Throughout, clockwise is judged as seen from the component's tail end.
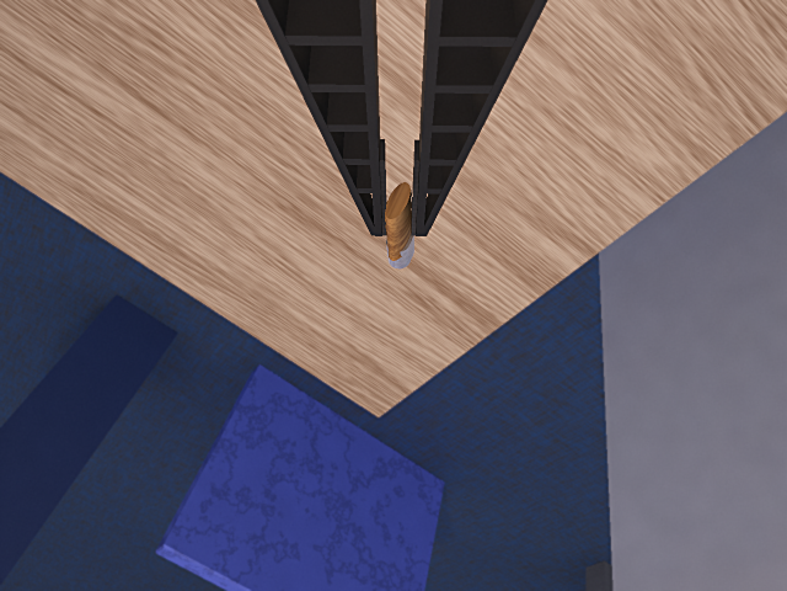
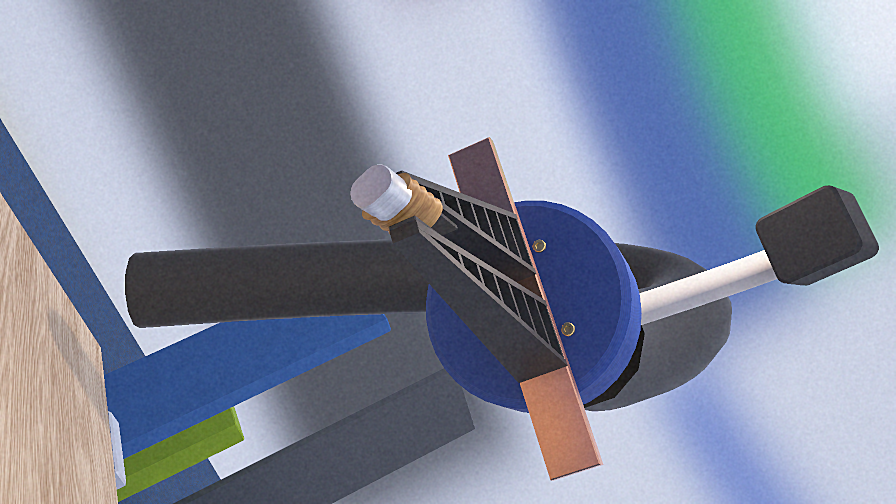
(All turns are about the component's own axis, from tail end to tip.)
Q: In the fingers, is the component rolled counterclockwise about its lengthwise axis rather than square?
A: No
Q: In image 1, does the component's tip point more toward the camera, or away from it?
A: Away
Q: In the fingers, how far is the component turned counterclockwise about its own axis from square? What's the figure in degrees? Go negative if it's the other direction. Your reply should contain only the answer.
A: -21
